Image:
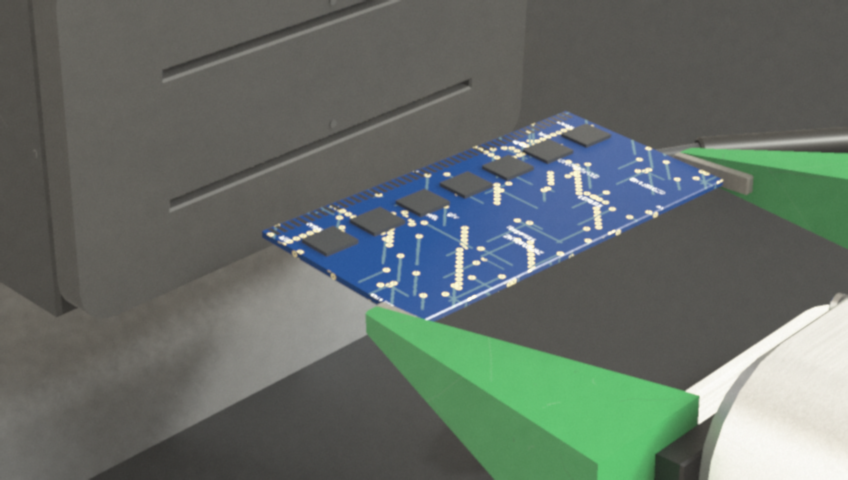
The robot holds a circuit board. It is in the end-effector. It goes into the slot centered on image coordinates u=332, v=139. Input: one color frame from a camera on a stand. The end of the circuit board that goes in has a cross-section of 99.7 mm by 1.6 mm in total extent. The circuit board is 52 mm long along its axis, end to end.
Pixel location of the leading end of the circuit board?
(424, 169)
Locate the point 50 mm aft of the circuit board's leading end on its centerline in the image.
(577, 246)
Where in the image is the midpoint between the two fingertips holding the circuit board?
(539, 230)
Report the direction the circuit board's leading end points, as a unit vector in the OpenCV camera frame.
[-0.68, -0.37, 0.63]
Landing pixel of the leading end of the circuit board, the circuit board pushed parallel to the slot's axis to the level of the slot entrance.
(362, 142)
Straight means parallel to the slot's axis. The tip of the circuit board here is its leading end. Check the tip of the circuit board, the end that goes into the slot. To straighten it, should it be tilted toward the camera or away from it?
Toward the camera
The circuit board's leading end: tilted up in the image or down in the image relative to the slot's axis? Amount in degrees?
Up, 2°
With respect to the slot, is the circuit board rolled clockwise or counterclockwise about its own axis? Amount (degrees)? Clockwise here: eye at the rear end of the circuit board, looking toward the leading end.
0°
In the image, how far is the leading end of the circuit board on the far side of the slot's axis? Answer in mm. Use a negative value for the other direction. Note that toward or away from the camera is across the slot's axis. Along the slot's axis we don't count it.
+10.9
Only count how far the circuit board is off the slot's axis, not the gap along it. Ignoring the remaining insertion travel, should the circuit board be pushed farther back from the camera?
No.
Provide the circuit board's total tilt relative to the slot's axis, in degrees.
3°
